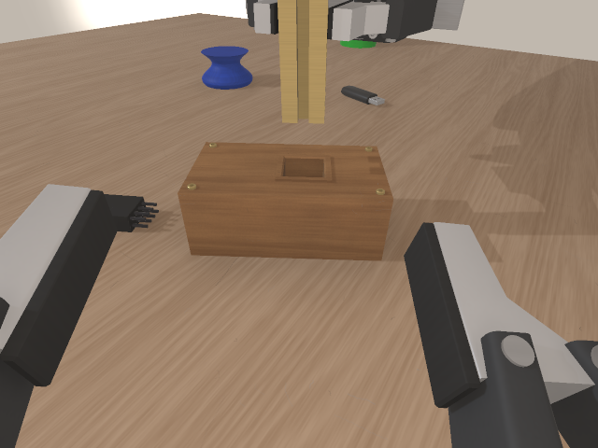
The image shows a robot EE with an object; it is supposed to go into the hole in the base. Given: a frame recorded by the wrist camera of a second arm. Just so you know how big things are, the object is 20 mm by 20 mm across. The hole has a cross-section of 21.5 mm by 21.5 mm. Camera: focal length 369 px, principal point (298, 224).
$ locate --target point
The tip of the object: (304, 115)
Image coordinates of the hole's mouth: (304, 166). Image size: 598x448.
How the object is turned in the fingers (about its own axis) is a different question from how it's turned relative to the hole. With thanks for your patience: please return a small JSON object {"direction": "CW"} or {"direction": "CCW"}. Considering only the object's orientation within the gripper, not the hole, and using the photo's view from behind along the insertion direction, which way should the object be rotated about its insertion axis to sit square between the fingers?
{"direction": "CW"}
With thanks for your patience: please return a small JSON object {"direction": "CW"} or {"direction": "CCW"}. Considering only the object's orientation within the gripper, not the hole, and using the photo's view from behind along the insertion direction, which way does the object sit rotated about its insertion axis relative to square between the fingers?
{"direction": "CCW"}
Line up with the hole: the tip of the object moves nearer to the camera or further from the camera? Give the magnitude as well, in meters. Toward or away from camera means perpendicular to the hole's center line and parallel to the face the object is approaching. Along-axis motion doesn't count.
Nearer, 0.0032 m
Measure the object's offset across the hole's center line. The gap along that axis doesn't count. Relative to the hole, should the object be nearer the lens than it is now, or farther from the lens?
Nearer
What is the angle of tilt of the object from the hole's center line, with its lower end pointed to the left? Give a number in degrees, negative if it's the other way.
-1
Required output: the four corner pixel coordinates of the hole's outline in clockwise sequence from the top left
(285, 156), (323, 157), (324, 176), (282, 175)
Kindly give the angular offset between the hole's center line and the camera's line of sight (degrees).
62°
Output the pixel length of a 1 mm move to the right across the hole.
1.9
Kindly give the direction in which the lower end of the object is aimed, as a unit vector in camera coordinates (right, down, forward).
[0.01, 0.80, 0.60]
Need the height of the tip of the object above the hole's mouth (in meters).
0.0265 m
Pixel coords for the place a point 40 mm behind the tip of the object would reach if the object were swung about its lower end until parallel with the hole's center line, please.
(306, 25)
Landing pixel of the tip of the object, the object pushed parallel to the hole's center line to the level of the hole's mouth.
(303, 163)
